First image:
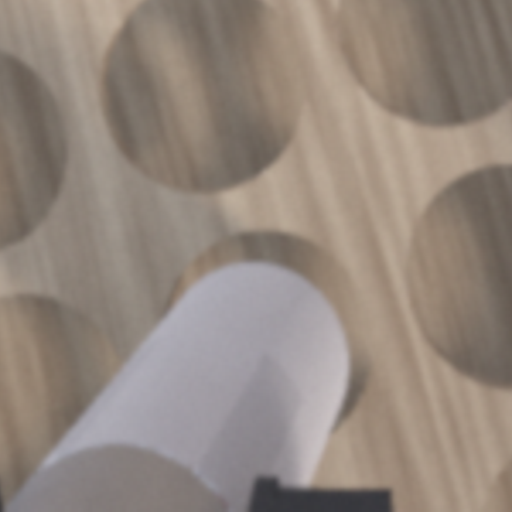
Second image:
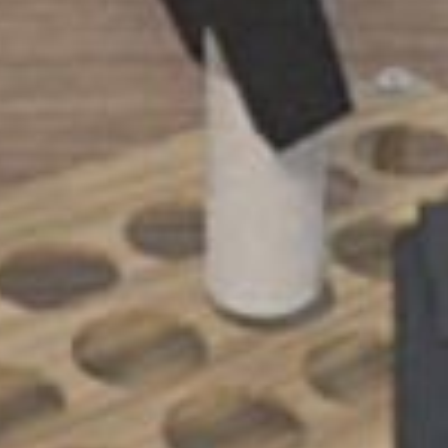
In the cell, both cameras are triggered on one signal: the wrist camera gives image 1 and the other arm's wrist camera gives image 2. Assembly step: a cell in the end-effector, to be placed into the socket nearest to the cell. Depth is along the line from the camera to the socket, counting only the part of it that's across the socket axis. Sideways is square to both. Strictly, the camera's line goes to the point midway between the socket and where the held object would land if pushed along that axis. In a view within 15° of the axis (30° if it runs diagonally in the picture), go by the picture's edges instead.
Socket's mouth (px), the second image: (271, 295)
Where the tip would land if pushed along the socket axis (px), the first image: (258, 353)
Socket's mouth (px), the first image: (266, 341)

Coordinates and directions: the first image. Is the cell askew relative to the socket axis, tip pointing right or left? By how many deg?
0°
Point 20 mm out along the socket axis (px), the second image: (274, 156)
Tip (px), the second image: (263, 286)

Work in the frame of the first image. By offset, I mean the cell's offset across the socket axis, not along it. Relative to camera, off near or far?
Far

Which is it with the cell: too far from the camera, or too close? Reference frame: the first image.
Too far from the camera, 1.1 mm.
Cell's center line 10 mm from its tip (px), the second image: (264, 218)
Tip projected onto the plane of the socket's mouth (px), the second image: (263, 294)
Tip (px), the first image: (255, 359)
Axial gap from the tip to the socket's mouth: 1.2 mm
